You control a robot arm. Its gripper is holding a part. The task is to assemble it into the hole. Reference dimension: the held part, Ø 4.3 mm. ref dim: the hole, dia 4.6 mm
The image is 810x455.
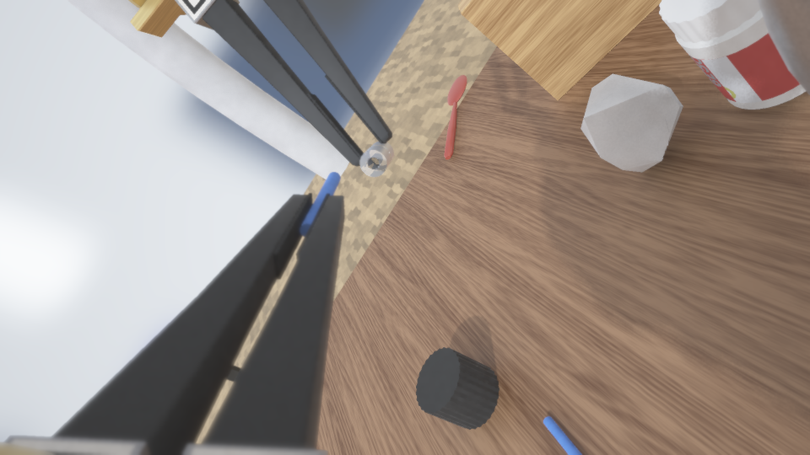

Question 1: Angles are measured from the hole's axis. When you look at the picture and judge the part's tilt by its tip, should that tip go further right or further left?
The tip should go further right.
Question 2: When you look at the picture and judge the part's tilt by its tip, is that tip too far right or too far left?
The tip is too far left.
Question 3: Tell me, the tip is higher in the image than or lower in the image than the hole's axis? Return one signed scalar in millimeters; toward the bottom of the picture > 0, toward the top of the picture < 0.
0.4
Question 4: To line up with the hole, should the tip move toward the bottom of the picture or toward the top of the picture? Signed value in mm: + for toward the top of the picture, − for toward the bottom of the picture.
0.4
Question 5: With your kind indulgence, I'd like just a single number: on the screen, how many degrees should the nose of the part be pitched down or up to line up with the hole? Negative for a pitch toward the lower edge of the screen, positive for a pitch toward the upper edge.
-8°
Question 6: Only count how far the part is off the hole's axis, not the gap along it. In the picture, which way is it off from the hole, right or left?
left
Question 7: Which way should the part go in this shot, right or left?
It should go right.
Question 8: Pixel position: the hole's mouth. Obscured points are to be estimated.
(373,163)
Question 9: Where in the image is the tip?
(334,177)
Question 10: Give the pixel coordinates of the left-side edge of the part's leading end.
(328,177)
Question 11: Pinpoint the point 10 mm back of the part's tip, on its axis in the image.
(328,188)
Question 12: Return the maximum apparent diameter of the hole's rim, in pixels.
12
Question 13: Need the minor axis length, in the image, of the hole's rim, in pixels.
11
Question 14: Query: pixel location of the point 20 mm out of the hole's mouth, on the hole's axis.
(364,175)
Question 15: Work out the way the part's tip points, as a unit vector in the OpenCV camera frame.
[0.05, -0.45, 0.89]
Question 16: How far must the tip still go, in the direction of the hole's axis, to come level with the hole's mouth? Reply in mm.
Can't tell exactly when looking along the axis: roughly 15 to 35 mm. A look from the side would settle it.
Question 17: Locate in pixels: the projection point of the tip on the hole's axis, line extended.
(362,177)
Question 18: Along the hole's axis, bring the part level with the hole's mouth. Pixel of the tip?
(348,164)
